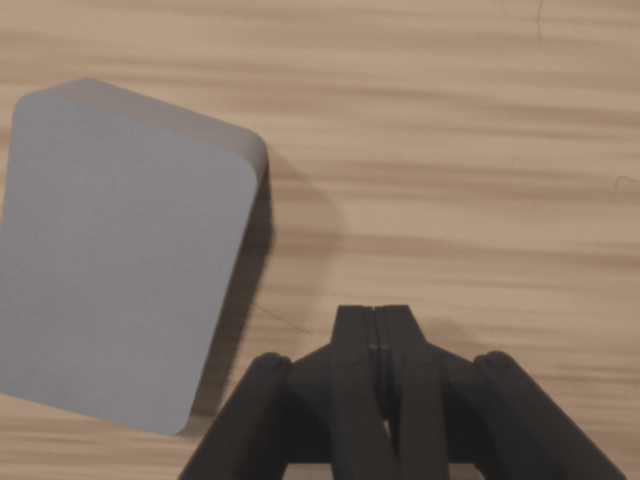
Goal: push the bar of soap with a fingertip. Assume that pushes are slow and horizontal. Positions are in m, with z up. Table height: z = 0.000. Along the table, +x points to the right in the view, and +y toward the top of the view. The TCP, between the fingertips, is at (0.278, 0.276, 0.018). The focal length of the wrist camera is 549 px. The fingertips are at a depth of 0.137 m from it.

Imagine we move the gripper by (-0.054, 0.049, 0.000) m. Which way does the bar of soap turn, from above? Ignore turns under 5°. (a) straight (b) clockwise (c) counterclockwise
c
